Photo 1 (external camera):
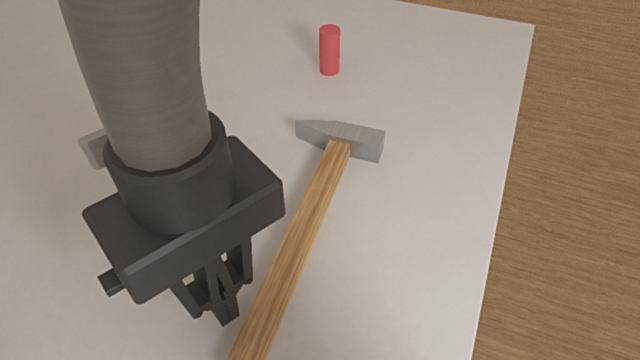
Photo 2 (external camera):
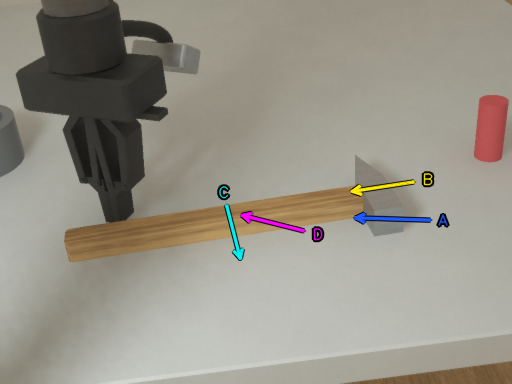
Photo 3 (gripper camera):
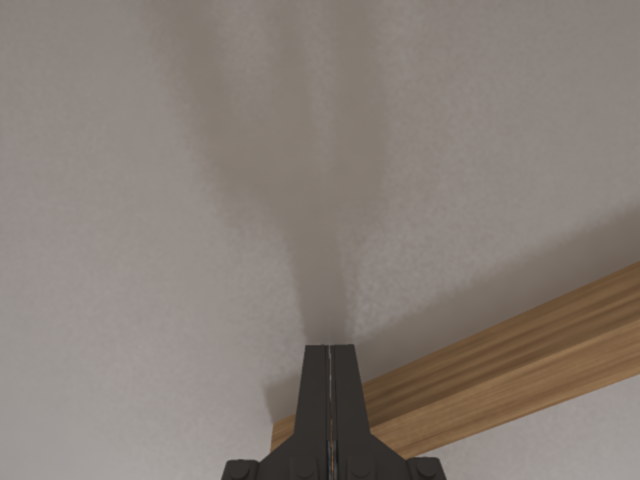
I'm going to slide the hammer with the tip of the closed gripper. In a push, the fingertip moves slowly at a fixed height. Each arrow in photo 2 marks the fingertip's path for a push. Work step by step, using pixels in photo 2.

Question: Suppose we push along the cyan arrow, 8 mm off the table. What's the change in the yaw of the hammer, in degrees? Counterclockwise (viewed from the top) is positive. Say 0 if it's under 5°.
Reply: Center of mass: [351, 201]
Path: [226, 205] to [240, 258]
Looking along the push, its line passes 107 mm right of the center of mass.
Pushing on the right turns it counterclockwise.
Answer: 33
